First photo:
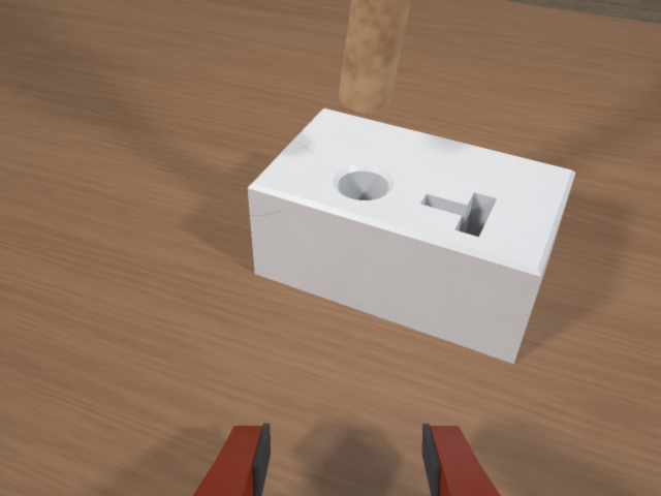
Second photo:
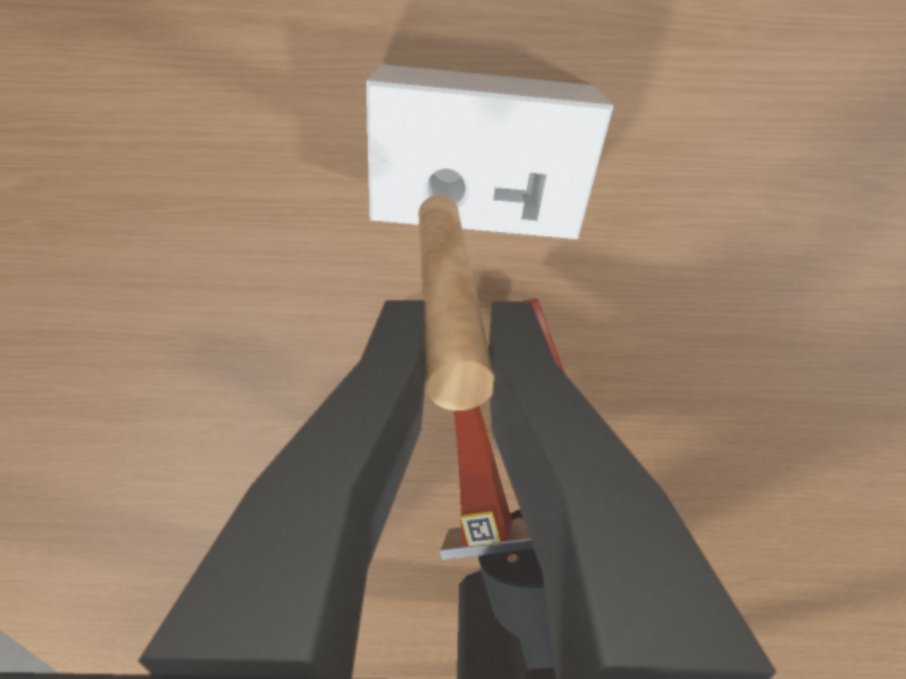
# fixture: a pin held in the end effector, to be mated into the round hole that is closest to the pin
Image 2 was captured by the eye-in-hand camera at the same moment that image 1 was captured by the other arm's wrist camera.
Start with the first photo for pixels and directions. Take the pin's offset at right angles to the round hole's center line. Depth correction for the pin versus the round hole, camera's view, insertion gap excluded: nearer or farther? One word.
nearer
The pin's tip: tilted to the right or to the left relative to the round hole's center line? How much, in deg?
Left, 5.9°
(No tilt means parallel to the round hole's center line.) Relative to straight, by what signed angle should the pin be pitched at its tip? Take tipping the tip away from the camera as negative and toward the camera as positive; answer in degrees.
+2.7°
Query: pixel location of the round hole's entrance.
x=363, y=181
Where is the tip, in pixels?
x=364, y=98
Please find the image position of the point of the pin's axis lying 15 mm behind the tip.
x=373, y=45
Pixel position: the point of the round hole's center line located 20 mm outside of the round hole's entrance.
x=366, y=120
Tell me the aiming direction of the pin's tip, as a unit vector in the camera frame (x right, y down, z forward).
[-0.11, 0.71, 0.70]
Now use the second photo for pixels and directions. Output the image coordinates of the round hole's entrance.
x=446, y=189
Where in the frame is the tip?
x=438, y=214
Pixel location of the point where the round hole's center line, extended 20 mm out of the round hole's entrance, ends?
x=443, y=211
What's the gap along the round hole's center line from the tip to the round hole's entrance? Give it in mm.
25.5 mm
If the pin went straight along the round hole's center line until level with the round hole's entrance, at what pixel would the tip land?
x=442, y=186
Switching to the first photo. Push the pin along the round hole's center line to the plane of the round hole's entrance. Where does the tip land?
x=360, y=178
